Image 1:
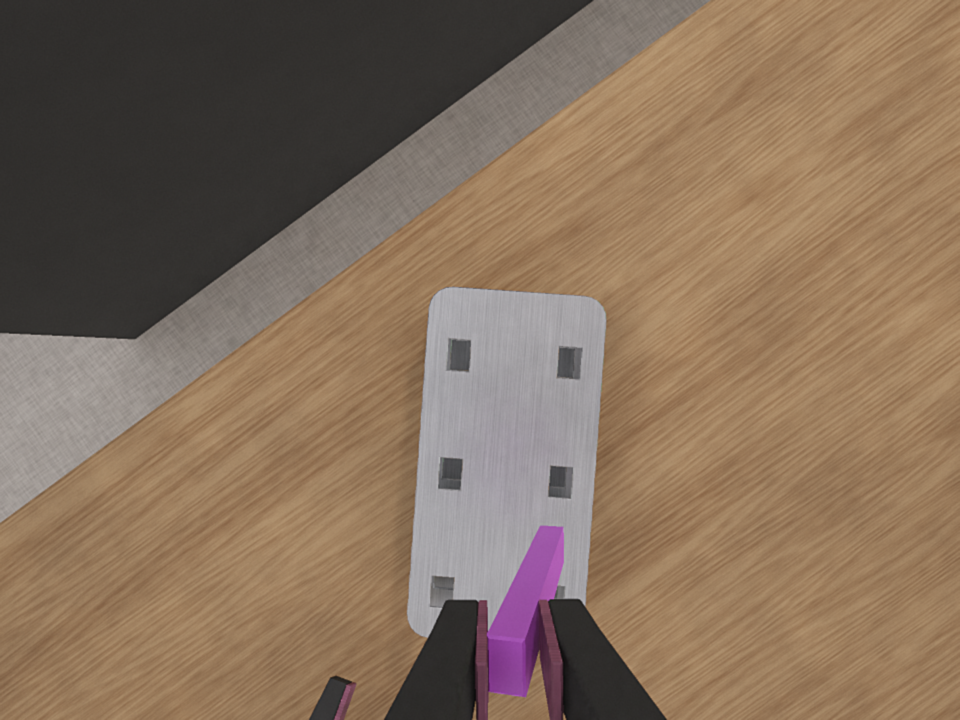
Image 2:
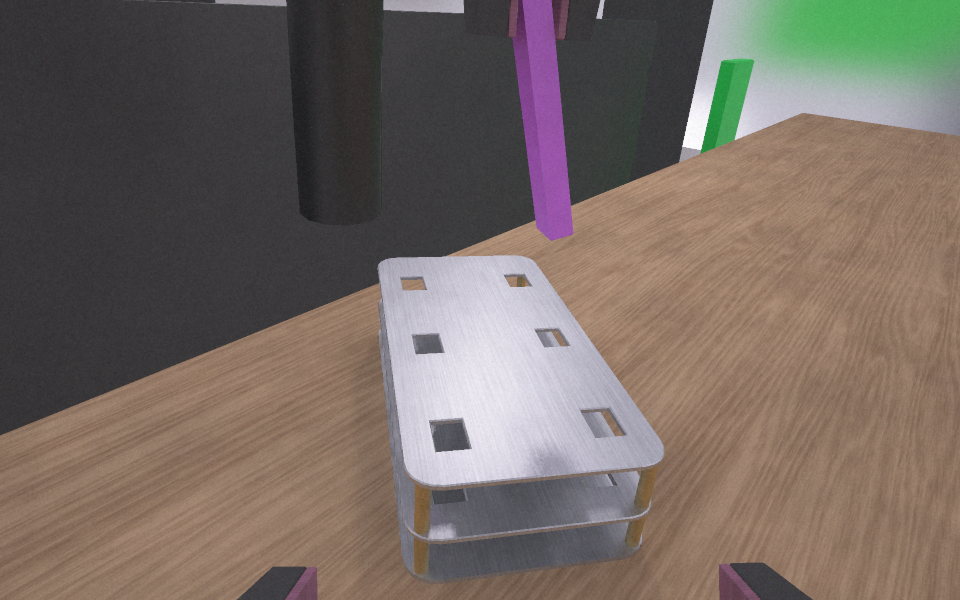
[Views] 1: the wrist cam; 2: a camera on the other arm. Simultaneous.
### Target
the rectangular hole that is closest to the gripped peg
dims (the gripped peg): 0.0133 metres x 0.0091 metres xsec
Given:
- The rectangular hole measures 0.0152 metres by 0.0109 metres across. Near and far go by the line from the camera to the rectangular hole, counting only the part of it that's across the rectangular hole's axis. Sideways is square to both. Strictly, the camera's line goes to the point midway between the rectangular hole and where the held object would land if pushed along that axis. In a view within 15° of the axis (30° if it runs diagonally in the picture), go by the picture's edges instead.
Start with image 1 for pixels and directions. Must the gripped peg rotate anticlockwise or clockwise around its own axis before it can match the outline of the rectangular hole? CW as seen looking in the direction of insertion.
Clockwise
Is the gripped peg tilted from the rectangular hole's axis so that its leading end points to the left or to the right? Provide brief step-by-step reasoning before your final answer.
Leading end at (552, 542)
50 mm back along its center line: (531, 597)
If it were straight, that would be at (571, 601)
The difference has a component of 35.5 px to the left
At about 3.39 px/mm, that's 35.5 / 3.39 = 10.5 mm
Its tail end leans asin(10.5 / 50) = 12° that way, so its leading end points to the right
Final answer: Right
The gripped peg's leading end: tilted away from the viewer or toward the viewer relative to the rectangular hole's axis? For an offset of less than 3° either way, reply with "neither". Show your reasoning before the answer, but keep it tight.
Leading end at (552, 542)
50 mm back along its center line: (531, 597)
If it were straight, that would be at (571, 601)
The difference has a component of 16.5 px toward the viewer
At about 3.39 px/mm, that's 16.5 / 3.39 = 4.9 mm
Its tail end leans asin(4.9 / 50) = 6° that way, so its leading end points away from the viewer
Final answer: Away
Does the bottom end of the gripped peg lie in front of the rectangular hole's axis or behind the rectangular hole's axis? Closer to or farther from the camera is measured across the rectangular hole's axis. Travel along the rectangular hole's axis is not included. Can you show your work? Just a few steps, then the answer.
Image 1: leading end at (552, 542), rectangular hole at (560, 482)
Image 2: leading end at (554, 232), rectangular hole at (551, 337)
Let g be the gap along the axis, d the offset away from image 1's camera, and s the offset to the right in image 1
s ≈ -13.5 mm
In image 1 it looks 18.2 mm out along the axis: 0.26 g + 0.96 d + 0.09 s = 18.2
In image 2 it looks 38.4 mm out along the axis: 0.87 g - 0.32 d + 0.37 s = 38.4
Solving: g = 52.1 mm, d = 6.1 mm
Final answer: Behind
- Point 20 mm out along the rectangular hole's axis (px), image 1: (566, 493)
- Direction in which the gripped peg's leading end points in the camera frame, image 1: [0.25, 0.00, 0.97]
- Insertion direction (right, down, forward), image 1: [0.02, -0.01, 1.00]
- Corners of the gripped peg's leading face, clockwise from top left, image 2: (538, 229), (558, 224), (571, 235), (551, 240)
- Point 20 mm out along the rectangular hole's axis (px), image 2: (557, 295)
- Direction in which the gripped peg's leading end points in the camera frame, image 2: [0.16, 0.85, 0.49]
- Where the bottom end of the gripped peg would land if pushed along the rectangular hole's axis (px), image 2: (539, 352)
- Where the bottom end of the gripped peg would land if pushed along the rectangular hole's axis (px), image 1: (540, 505)
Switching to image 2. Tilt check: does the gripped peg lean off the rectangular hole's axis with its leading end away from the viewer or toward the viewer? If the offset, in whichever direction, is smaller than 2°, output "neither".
Away
